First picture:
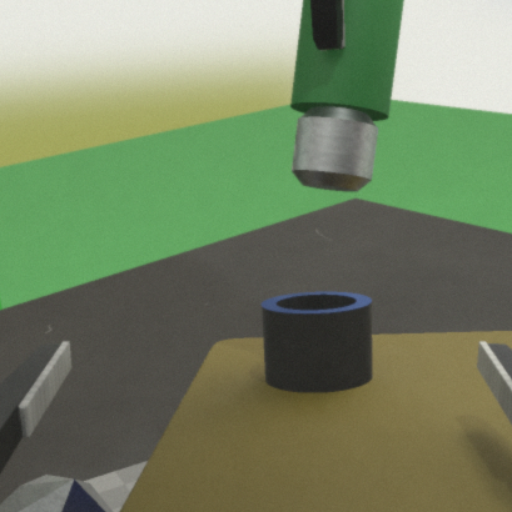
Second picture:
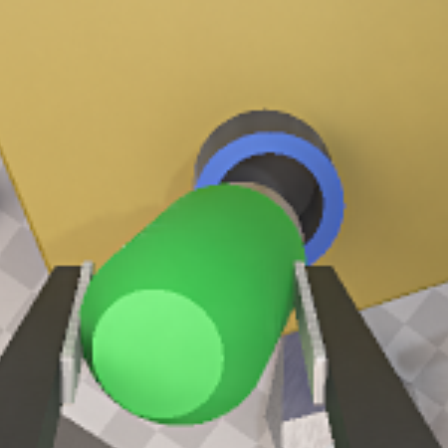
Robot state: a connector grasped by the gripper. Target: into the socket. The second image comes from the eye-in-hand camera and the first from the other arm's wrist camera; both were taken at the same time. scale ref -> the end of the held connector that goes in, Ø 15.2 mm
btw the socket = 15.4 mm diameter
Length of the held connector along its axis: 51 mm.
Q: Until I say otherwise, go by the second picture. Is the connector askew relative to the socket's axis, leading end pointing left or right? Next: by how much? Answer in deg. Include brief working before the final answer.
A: Leading end at (244, 238)
50 mm back along its center line: (158, 352)
If it were straight, that would be at (264, 405)
The difference has a component of 96.1 px left
At about 11.17 px/mm, that's 96.1 / 11.17 = 8.6 mm
Its tail end leans asin(8.6 / 50) = 10° that way, so its leading end points right
Final answer: 10 deg right
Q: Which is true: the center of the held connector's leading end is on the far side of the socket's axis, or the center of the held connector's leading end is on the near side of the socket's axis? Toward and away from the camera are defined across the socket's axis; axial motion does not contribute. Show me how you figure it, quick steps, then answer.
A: The second picture: leading end at (244, 238), socket at (268, 206)
The first picture: leading end at (329, 188), socket at (316, 302)
Let g be the gap along the axis, d the offset away from the second picture's camera, and s the offset to the right in the second picture
s ≈ -3.7 mm
In the second picture it looks 3.4 mm out along the axis: 0.28 g + 0.96 d + 0.03 s = 3.4
In the first picture it looks 21.3 mm out along the axis: 0.98 g + 0.04 d - 0.19 s = 21.3
Solving: g = 21.1 mm, d = -2.5 mm
Final answer: Near side
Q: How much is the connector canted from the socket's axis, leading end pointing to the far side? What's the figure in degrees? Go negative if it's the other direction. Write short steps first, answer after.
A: Leading end at (244, 238)
50 mm back along its center line: (158, 352)
If it were straight, that would be at (264, 405)
The difference has a component of 63.4 px to the near side
At about 10.29 px/mm, that's 63.4 / 10.29 = 6.2 mm
Its tail end leans asin(6.2 / 50) = 7° that way, so its leading end points to the far side
Final answer: +7
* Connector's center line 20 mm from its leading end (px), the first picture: (343, 79)
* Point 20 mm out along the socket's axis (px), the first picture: (312, 196)
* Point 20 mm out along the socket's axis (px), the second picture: (276, 250)
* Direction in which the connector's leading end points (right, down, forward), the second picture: [0.19, -0.26, 0.95]
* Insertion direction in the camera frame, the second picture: [0.00, -0.35, 0.94]
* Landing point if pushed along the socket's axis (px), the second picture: (239, 193)
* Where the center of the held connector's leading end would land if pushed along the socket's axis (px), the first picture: (333, 298)
